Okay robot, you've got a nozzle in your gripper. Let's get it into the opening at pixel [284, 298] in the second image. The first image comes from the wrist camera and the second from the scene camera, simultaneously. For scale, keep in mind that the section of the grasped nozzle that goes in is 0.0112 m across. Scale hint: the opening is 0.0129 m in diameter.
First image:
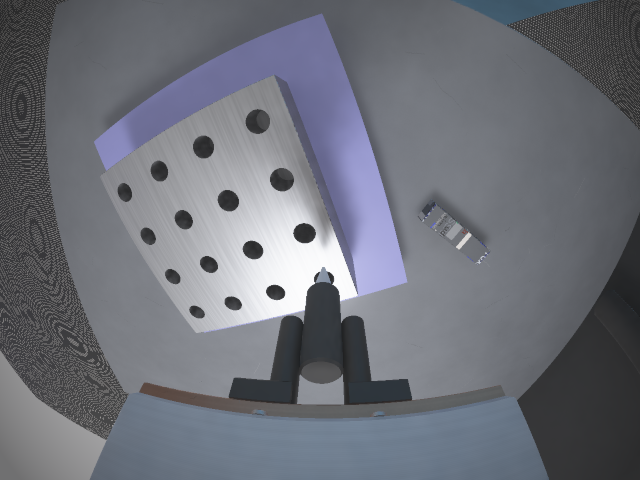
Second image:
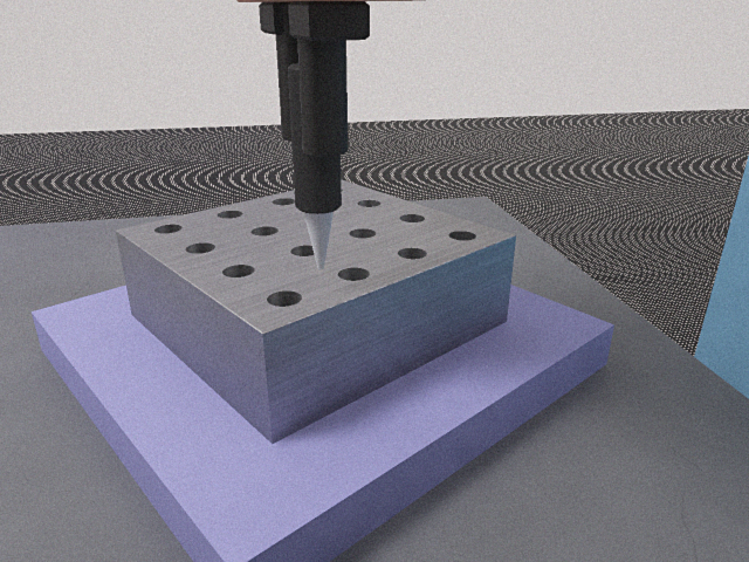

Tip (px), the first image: (323, 268)
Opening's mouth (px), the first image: (324, 279)
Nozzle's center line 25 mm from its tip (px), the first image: (323, 296)
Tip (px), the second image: (320, 268)
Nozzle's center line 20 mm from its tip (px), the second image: (318, 216)
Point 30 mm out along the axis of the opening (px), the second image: (279, 221)
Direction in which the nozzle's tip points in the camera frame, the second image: [0.00, 0.91, 0.42]
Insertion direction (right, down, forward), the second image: [0.00, 0.91, 0.42]
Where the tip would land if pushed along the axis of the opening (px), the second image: (321, 291)
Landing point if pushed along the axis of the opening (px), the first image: (323, 259)

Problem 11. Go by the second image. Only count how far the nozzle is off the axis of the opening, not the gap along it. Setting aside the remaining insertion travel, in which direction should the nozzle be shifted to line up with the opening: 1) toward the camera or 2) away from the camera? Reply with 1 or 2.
1

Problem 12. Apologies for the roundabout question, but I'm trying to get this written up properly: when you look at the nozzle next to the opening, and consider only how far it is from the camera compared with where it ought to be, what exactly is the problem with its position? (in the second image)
It's too far from the camera

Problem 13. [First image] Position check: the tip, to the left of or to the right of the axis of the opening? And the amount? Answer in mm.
0.4 mm left
